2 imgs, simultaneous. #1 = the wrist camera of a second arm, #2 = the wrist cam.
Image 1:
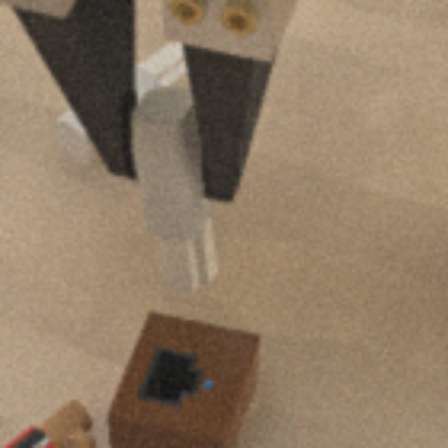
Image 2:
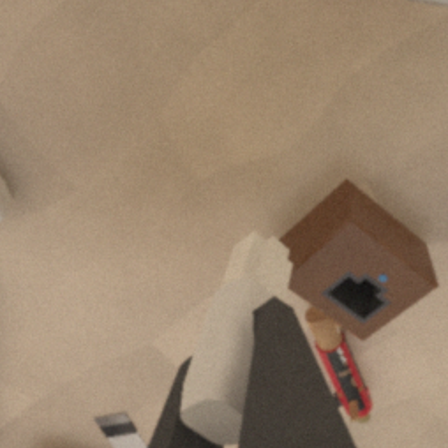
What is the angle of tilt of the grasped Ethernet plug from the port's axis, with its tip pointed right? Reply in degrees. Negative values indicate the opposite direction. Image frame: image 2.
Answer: 8

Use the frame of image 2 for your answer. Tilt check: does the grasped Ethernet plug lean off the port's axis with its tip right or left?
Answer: Right

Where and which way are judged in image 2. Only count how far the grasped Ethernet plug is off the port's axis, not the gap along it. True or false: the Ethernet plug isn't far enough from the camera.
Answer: True

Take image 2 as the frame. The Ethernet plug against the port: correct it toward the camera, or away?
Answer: away

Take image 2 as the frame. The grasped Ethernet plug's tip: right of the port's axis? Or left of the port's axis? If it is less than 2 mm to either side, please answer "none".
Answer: Left

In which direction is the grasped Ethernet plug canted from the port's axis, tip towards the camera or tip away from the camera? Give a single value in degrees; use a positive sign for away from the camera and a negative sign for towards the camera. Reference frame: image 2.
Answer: -4

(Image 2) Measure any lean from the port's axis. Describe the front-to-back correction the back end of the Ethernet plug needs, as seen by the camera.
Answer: Leaning toward the camera

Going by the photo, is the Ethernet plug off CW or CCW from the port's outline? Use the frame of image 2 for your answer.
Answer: It's off 4° CW.
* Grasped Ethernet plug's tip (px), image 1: (189, 274)
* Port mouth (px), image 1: (168, 376)
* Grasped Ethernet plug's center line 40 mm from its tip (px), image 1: (165, 116)
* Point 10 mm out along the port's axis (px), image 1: (167, 345)
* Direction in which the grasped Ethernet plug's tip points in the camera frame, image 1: [0.17, 0.62, 0.76]
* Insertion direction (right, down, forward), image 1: [0.06, 0.56, 0.83]
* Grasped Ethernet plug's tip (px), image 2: (263, 254)
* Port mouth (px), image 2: (356, 298)
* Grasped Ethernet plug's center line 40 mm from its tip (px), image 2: (221, 411)
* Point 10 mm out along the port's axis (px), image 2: (359, 328)
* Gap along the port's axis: 2.9 mm
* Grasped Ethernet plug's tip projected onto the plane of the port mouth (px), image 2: (264, 246)
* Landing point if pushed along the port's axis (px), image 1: (189, 284)

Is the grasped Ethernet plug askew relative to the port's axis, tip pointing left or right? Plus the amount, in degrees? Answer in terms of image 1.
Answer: Right, 7 degrees

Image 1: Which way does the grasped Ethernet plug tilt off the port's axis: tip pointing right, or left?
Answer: Right

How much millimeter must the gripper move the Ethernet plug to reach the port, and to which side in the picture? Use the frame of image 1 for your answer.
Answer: 4.5 mm to the left

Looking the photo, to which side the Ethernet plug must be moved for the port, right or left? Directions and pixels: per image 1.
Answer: Left
